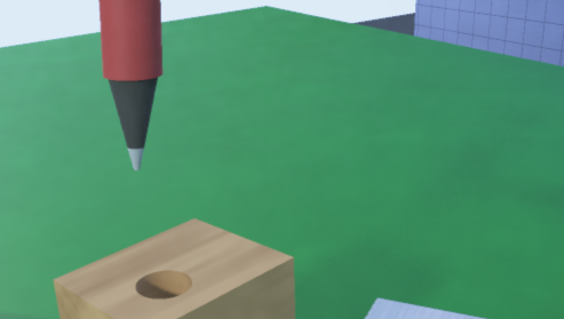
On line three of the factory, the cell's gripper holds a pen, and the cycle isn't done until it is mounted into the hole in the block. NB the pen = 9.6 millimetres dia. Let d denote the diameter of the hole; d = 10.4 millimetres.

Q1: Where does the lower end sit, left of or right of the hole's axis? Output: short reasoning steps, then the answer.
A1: Lower end at [136, 169], hole at [163, 284]
Gap along the axis ≈ 22.4 mm
Pushed straight in, it lands at [150, 285]
Its miss has a component of 13.0 px left
Scale that way ≈ 5.55 px/mm
Offset = 13.0 / 5.55 = 2.3 mm
=> left
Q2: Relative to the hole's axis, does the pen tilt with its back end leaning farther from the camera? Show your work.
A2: Lower end at [136, 169]
20 mm back along its center line: [131, 48]
If it were straight, that would be at [122, 49]
The difference has a component of 0.7 px farther from the camera
At about 1.14 px/mm, that's 0.7 / 1.14 = 0.6 mm
Its back end leans asin(0.6 / 20) = 2° that way, so its lower end points closer to the camera
=> yes
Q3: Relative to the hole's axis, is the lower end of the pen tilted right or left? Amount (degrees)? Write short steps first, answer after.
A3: Lower end at [136, 169]
20 mm back along its center line: [131, 48]
If it were straight, that would be at [122, 49]
The difference has a component of 9.4 px right
At about 6.38 px/mm, that's 9.4 / 6.38 = 1.5 mm
Its back end leans asin(1.5 / 20) = 4° that way, so its lower end points left
=> left, 4°
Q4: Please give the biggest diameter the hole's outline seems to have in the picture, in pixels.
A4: 57 px
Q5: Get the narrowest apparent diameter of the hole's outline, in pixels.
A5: 28 px
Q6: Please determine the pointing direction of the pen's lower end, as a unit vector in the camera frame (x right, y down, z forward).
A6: [0.04, 0.93, 0.37]
